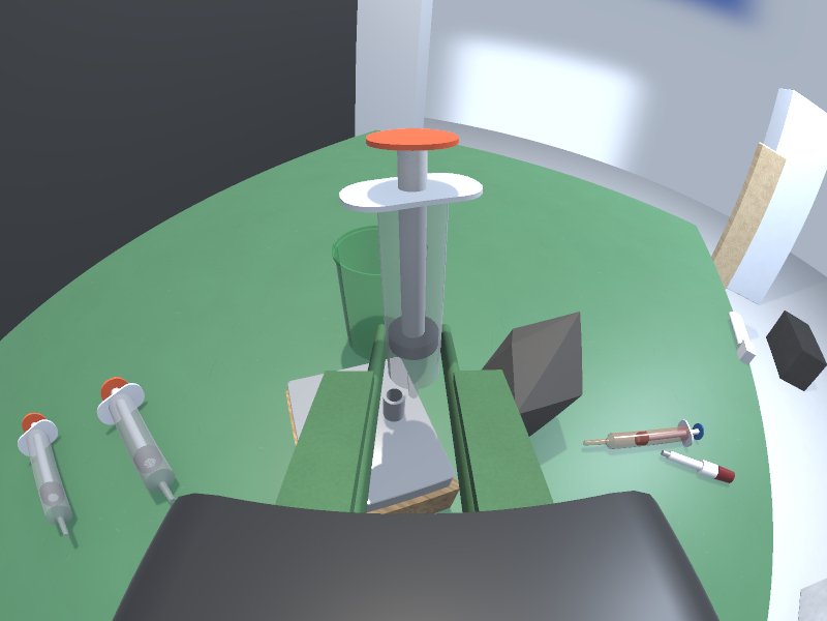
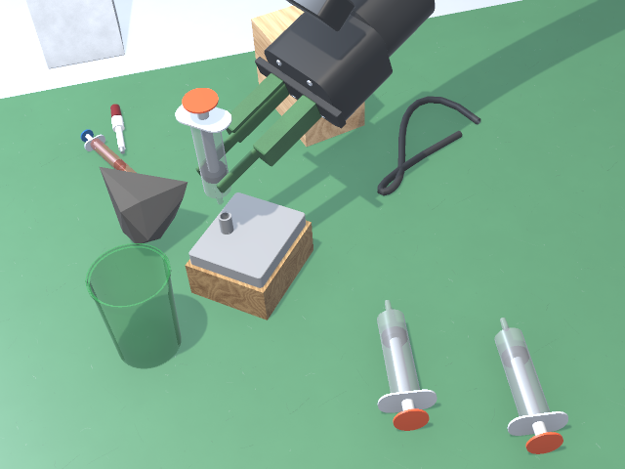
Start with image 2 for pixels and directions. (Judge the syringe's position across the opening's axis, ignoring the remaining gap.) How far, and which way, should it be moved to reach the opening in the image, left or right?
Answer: 1.4 mm right

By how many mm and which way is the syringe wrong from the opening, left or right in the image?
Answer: 1.4 mm left

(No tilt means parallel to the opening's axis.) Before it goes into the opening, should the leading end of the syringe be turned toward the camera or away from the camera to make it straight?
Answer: toward

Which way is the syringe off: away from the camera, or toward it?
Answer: away

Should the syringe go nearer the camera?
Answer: Yes
